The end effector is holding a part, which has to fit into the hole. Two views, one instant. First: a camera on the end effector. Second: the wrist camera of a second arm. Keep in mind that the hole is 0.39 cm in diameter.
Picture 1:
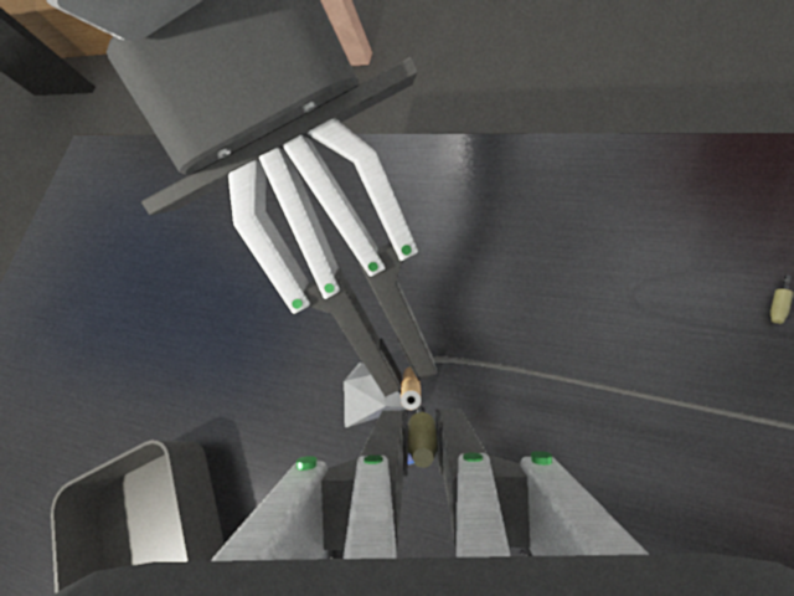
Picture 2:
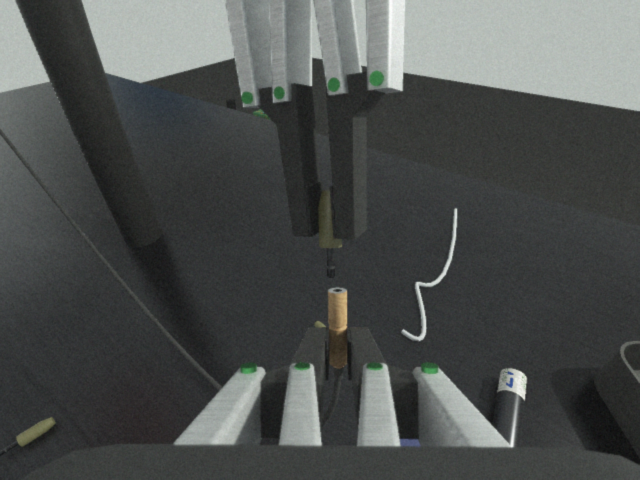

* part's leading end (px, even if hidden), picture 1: [421, 410]
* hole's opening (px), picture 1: [410, 400]
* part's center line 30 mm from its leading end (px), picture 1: [422, 445]
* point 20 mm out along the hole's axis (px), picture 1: [410, 420]
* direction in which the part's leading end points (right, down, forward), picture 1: [0.03, -0.14, 0.99]
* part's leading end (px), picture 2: [331, 277]
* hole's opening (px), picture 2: [337, 290]
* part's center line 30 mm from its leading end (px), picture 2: [330, 209]
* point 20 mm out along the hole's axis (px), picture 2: [336, 245]
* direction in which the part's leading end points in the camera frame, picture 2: [0.02, 0.98, 0.17]
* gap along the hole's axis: 4.9 mm
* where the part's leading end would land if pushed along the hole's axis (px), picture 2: [331, 287]
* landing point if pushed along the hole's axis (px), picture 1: [421, 405]
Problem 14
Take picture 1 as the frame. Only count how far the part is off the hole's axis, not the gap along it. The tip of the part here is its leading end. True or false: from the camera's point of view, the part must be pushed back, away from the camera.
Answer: False
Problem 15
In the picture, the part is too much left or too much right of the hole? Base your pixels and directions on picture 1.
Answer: Too much right
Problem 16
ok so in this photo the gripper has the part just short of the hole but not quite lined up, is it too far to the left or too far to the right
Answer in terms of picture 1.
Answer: too far to the right
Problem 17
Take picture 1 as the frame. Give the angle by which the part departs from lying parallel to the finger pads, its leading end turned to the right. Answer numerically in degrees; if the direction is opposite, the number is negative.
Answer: 0
